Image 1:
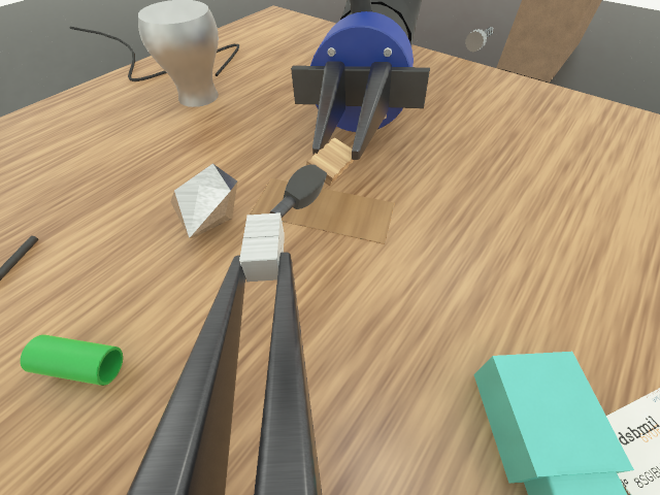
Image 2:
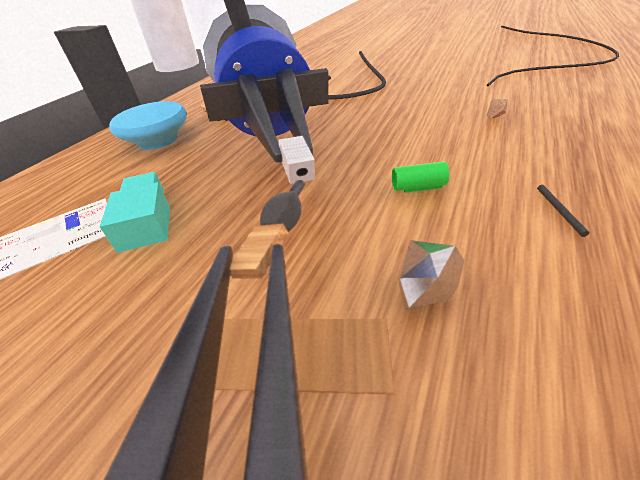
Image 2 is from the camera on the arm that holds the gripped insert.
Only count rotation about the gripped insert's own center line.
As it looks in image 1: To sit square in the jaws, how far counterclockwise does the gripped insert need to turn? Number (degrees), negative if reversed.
+20.7
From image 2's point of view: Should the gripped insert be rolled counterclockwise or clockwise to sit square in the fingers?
clockwise
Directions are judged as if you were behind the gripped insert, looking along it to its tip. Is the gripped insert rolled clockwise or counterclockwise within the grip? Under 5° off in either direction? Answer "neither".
counterclockwise
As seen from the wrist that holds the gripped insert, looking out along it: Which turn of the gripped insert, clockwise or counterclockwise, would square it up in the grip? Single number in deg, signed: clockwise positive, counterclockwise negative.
+20.7
